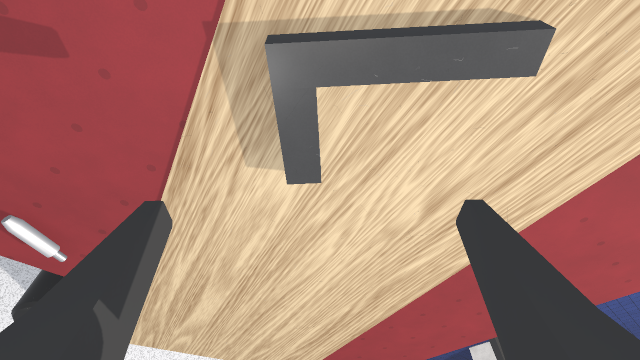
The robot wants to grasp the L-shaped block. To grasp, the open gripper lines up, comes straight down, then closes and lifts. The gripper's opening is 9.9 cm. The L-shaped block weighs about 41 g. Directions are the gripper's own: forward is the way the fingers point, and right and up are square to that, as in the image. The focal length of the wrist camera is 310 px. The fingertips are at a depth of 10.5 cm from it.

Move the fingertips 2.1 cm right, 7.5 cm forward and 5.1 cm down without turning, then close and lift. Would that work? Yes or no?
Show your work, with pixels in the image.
Open fingertips: (268, 177) and (426, 177)
Their height above the table: 0.2 cm
Way in: clear.
The fingers overlap it by 1.0 cm from their tips.
They meet a corner or a slope.
That's too steep for friction to hold.
Answer: No

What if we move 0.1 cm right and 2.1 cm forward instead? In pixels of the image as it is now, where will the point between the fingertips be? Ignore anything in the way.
(318, 170)

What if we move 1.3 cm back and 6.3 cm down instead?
(315, 329)
